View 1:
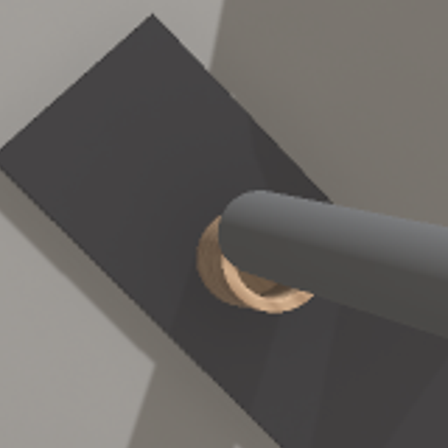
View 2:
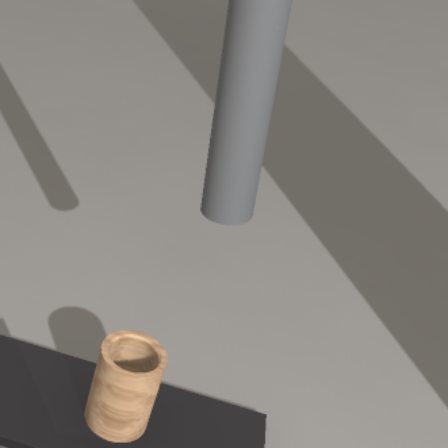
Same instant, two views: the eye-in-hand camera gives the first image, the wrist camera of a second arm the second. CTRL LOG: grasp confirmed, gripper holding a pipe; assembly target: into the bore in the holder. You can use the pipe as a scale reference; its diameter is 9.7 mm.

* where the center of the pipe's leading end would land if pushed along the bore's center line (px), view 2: (179,352)
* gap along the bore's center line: 36.5 mm
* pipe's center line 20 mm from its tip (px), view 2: (242,113)
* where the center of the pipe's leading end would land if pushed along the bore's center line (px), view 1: (204,232)
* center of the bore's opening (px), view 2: (134,353)
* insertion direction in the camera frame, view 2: [-0.17, 0.80, 0.57]
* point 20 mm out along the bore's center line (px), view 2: (155,279)
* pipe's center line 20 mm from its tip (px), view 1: (318,248)

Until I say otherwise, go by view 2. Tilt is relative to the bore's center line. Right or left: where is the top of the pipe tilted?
left

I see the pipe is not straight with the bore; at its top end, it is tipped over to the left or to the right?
It is tipped to the left.
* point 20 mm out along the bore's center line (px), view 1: (309,261)
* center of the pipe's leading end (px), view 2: (226,211)

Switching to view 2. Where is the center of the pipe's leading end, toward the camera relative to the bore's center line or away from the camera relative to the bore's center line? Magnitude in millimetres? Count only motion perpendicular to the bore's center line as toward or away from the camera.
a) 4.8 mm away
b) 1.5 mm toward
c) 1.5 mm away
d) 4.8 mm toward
a

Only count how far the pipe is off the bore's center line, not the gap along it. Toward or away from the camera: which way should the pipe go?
Toward the camera
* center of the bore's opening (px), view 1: (275,259)

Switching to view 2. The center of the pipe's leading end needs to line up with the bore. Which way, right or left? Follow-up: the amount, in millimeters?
9.0 mm left

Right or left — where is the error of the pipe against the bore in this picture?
Right
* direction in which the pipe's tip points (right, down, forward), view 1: [-0.51, -0.08, 0.86]
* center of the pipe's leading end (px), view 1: (259,232)

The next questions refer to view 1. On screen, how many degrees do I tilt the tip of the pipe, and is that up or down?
5°, down

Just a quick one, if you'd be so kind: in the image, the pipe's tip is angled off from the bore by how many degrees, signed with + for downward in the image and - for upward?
-5°

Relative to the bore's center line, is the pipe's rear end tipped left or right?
right

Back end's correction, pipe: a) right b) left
b
